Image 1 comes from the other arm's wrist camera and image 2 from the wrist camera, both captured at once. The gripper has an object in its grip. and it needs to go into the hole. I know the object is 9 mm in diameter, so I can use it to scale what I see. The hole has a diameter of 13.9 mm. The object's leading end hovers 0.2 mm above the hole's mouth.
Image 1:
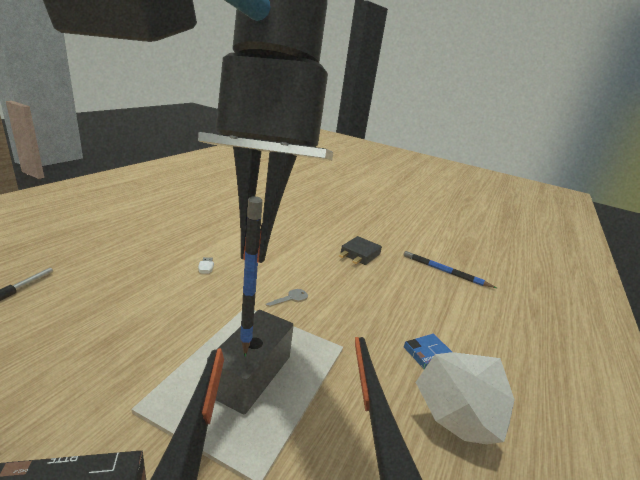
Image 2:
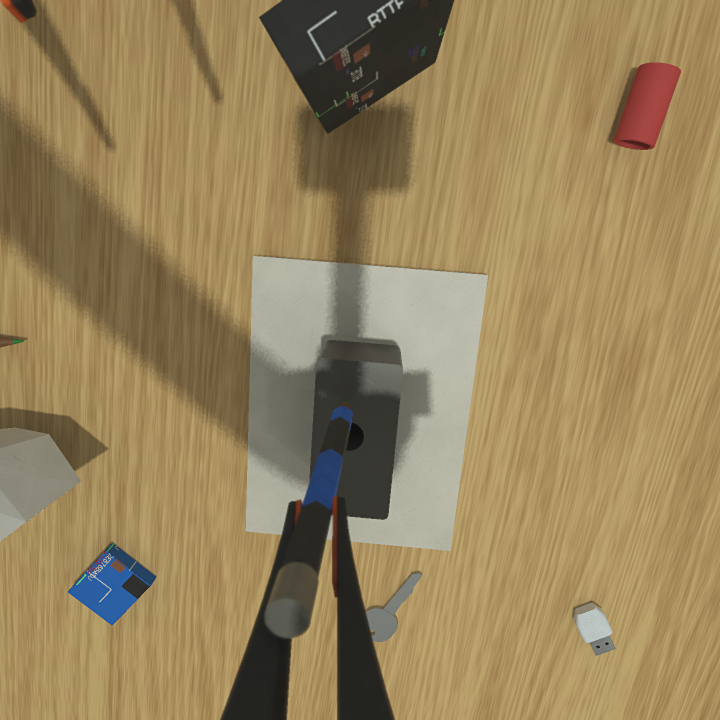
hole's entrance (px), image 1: (254, 343)
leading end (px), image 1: (245, 356)
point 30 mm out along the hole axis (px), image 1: (256, 314)
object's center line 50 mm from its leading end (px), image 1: (248, 306)
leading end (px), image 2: (346, 401)
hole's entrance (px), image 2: (348, 436)
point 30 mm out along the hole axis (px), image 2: (343, 465)
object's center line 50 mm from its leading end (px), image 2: (334, 446)
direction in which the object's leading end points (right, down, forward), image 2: [0.06, -0.24, 0.97]
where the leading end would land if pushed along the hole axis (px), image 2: (346, 401)
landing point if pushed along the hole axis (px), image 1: (245, 356)
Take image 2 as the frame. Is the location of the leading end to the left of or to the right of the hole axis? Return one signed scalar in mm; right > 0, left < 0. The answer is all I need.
-3.9
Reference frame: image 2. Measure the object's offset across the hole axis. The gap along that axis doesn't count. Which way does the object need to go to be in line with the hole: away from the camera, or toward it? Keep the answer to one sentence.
It needs to go away from the camera.
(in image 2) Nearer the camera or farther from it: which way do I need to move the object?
Farther from it.
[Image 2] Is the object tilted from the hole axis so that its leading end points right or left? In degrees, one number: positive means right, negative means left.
+0.9
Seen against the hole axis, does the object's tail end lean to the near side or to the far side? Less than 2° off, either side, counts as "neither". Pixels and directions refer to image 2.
neither
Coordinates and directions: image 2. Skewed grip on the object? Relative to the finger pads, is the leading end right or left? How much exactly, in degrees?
right, 4.4°
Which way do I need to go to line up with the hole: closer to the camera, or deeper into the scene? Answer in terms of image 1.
Deeper into the scene.
